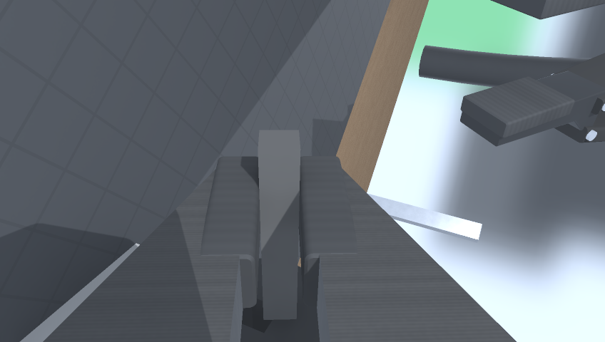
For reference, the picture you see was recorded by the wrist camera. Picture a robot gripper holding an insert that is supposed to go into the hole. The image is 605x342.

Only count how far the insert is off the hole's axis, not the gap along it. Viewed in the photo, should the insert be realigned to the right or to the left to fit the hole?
Left
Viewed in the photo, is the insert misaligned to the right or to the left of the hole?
Right
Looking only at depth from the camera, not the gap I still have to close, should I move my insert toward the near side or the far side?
Toward the near side.
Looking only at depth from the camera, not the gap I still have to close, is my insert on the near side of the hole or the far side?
It's on the far side.
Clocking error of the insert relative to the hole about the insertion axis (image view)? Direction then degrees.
CCW 27 deg
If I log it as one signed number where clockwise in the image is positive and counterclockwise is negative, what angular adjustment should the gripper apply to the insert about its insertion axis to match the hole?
27°
